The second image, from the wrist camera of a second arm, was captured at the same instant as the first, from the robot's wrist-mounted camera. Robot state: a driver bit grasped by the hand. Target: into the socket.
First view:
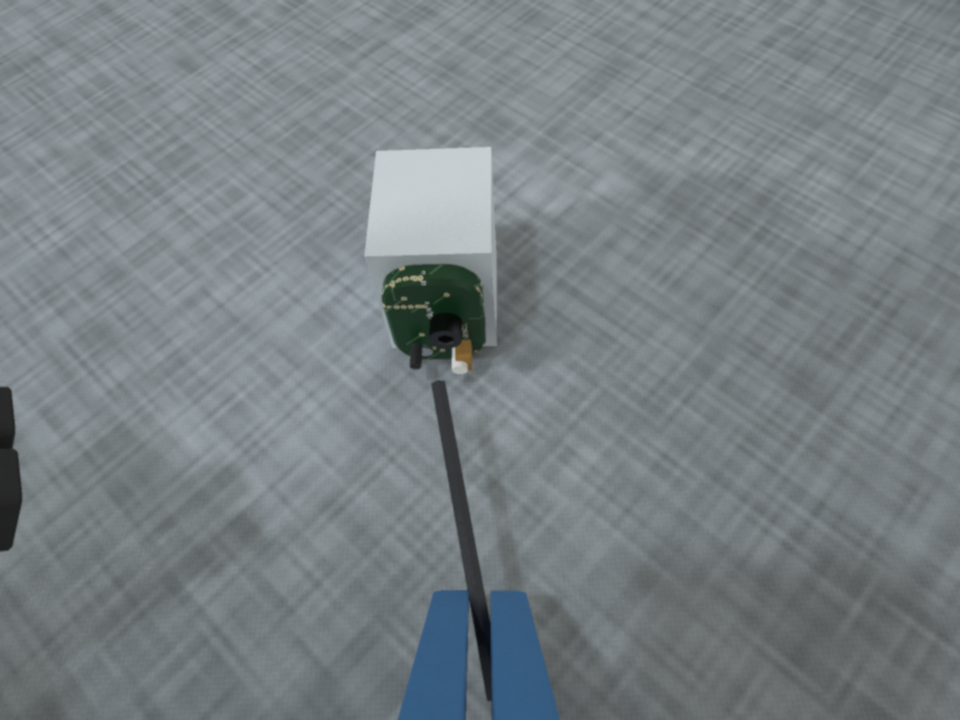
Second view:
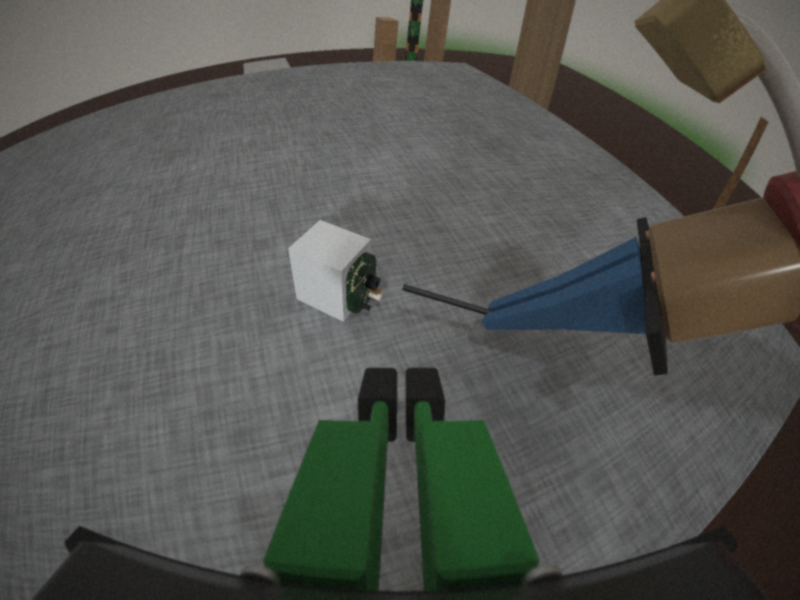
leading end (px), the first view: (438, 383)
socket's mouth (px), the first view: (445, 340)
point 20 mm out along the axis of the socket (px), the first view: (442, 412)
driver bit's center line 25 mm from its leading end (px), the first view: (457, 487)
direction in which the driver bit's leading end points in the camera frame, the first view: [-0.19, -0.86, 0.47]
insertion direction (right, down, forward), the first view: [0.01, -0.86, 0.51]
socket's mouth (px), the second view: (377, 284)
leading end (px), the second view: (403, 287)
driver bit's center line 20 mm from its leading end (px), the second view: (439, 297)
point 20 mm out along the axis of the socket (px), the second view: (409, 298)
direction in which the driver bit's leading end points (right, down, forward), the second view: [-0.96, -0.28, 0.08]
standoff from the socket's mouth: 15.8 mm
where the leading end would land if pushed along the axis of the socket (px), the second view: (377, 276)
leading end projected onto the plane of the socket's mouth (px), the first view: (440, 324)
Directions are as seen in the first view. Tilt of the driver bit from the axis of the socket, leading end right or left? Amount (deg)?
left, 11°
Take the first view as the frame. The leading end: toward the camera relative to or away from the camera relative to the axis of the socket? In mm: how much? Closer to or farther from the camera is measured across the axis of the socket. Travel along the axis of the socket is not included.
toward, 6.8 mm
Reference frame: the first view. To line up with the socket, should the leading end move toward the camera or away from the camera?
away
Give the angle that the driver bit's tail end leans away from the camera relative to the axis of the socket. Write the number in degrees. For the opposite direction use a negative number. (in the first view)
1
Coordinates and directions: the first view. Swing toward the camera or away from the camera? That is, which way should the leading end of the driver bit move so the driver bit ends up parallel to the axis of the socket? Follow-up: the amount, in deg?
away, 1°
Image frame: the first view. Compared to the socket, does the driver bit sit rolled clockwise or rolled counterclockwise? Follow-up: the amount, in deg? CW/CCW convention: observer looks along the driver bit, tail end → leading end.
Can't tell exactly from this view: probably between 12° clockwise and 17° counterclockwise. A closer look or another angle would help.
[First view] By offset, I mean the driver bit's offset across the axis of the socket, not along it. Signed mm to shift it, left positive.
-1.3 mm
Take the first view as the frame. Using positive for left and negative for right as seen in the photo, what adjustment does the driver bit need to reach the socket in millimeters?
-1.3 mm
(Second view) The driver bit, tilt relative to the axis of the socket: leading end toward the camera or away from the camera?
toward
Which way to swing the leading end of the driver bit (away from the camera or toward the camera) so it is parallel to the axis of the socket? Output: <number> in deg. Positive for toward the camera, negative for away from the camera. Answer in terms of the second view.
-9
